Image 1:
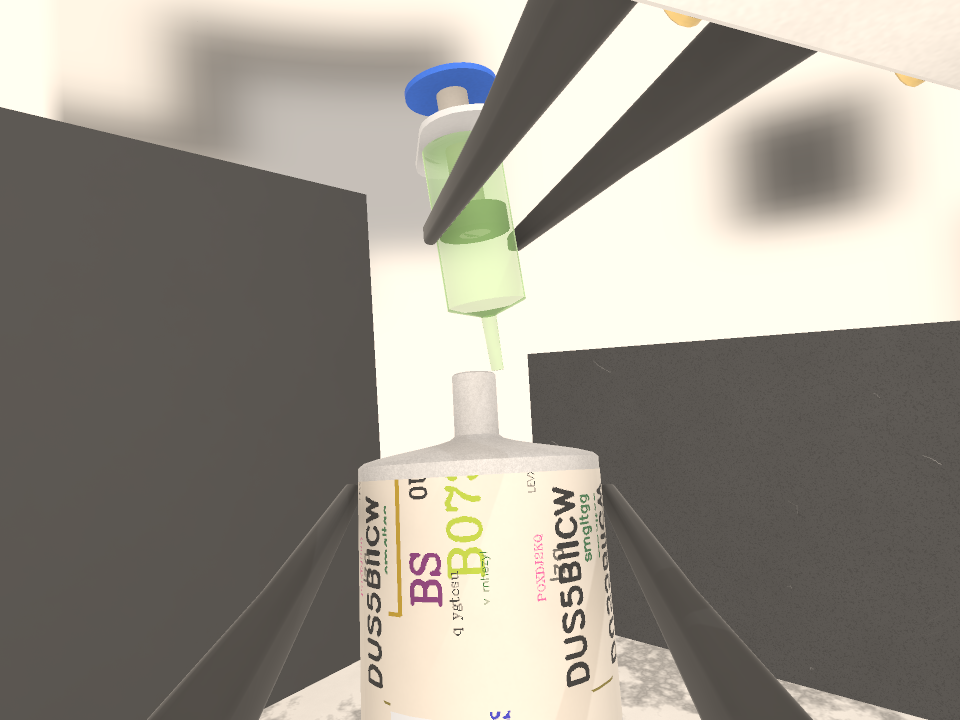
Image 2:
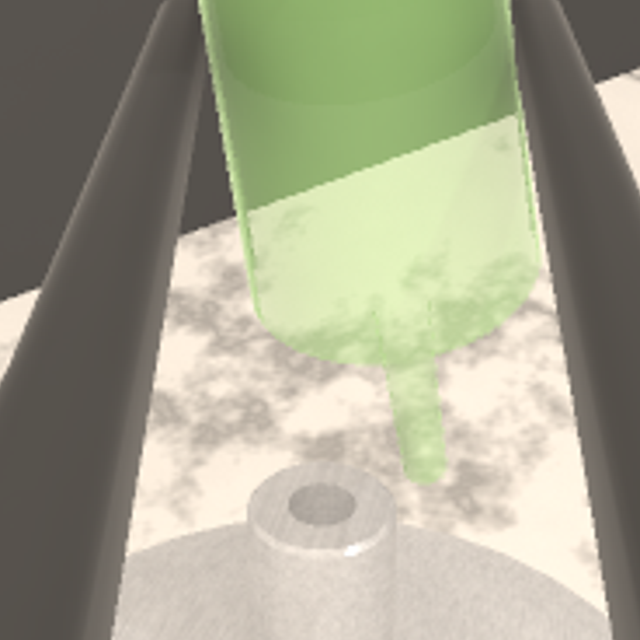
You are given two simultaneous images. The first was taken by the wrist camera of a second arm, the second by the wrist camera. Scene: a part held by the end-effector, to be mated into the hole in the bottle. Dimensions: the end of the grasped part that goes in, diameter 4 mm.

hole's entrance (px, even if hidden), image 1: (473, 374)
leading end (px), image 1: (497, 370)
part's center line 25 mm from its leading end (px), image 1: (482, 276)
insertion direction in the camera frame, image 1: [0.05, 0.98, -0.19]
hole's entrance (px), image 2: (322, 504)
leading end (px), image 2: (425, 468)
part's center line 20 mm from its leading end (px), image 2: (390, 237)
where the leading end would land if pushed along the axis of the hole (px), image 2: (424, 488)
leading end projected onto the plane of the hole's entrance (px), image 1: (498, 376)
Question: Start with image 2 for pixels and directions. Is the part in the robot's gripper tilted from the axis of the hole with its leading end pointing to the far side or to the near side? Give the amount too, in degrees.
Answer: 5° to the far side
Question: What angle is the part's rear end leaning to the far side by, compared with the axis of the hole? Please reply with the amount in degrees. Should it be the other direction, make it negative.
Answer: -5
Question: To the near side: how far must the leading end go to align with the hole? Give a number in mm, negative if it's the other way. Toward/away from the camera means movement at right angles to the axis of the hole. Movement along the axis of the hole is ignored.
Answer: 2.2
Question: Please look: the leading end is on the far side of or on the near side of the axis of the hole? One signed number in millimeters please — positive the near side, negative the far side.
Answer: -2.2
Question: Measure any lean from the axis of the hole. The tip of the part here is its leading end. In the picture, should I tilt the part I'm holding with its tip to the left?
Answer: Yes
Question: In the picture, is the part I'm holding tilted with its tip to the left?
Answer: No
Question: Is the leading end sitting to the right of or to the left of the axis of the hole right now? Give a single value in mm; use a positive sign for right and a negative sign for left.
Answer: 7.5
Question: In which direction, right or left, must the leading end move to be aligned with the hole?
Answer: left
